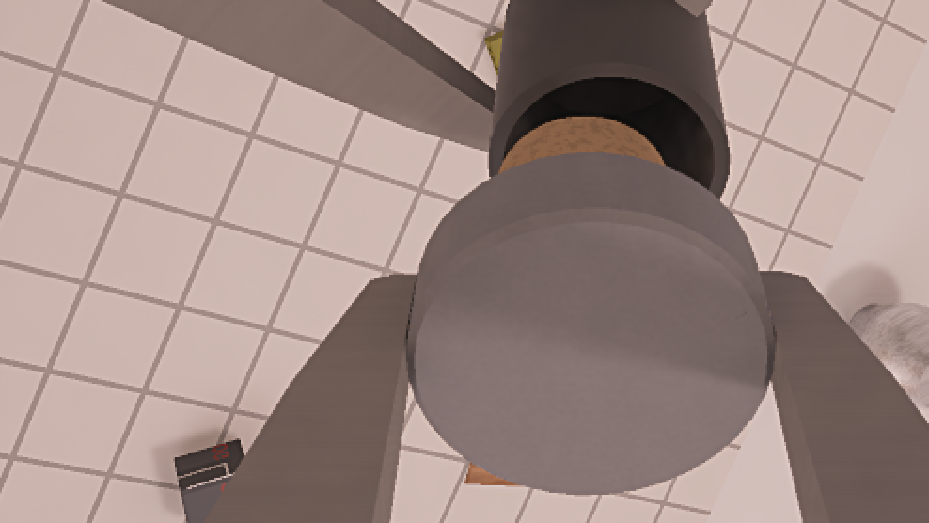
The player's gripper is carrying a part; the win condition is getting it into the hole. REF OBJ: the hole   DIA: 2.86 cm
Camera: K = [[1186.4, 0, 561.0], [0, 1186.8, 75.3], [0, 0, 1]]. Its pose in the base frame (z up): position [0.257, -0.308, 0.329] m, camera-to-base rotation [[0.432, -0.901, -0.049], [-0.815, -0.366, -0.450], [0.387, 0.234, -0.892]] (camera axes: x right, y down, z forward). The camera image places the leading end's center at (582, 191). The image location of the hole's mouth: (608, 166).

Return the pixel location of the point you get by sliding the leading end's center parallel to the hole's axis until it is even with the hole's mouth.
(582, 169)

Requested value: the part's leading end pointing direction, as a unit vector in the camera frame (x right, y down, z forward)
[-0.01, -0.46, 0.89]

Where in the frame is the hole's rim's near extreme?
(608, 76)

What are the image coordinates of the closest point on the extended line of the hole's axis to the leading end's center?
(609, 188)

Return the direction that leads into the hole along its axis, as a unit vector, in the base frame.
[0.45, -0.20, -0.87]

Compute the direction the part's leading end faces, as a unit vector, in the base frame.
[0.37, -0.22, -0.90]

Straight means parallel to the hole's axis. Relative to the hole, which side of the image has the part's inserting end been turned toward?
Left

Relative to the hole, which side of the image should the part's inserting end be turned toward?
Right

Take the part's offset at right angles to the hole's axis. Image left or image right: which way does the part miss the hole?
Image left

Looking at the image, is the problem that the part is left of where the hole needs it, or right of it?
It's left of it.

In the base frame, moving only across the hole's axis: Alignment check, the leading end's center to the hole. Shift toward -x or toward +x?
+x

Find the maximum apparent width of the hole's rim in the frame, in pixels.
211 px

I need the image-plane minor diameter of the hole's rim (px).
170 px

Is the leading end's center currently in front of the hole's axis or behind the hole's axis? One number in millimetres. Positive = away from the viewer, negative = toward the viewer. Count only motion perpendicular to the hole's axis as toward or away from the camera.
0.6

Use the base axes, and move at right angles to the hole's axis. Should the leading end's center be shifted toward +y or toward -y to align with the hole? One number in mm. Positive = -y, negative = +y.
2.5

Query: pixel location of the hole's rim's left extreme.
(503, 166)

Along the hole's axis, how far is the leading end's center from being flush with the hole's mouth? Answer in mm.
4.9 mm

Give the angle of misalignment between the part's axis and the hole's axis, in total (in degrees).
5 degrees
